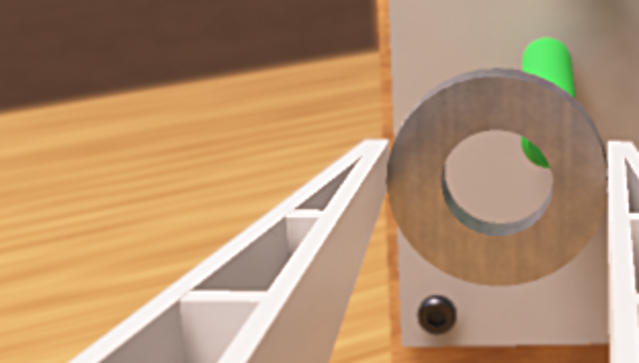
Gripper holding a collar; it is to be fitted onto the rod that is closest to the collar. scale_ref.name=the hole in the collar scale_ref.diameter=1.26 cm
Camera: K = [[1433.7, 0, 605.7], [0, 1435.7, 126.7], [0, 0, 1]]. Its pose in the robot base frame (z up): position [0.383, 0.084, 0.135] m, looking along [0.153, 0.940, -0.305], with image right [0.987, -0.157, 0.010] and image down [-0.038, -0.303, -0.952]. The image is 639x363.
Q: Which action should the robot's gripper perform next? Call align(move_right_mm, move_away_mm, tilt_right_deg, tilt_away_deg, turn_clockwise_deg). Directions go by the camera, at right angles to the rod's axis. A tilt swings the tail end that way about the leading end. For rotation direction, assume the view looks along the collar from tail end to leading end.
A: align(5.9, -2.2, 3, 1, 0)
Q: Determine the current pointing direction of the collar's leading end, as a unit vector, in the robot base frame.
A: [0.15, 0.99, -0.02]
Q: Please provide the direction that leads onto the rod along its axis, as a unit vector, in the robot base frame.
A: [0.11, 0.99, 0.00]
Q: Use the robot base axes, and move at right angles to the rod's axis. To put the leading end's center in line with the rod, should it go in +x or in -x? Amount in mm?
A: +x, 5.9 mm
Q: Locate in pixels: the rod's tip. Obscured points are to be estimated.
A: [550, 142]
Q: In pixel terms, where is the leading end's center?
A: [499, 172]
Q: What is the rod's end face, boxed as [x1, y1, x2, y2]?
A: [528, 121, 573, 164]
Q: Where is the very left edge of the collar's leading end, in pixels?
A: [391, 170]
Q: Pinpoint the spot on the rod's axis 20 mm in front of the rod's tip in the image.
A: [553, 203]
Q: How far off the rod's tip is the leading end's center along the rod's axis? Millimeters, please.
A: 4.1 mm
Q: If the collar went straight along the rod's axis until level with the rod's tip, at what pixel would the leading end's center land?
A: [500, 160]
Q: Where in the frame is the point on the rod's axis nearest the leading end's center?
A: [551, 154]
